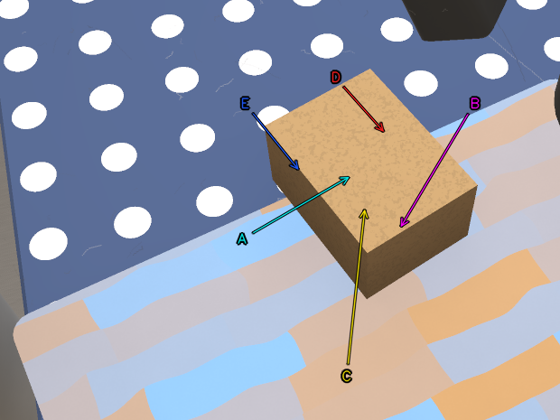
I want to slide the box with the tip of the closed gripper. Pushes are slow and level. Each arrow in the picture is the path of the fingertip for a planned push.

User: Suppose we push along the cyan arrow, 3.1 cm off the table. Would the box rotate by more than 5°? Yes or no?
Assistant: No
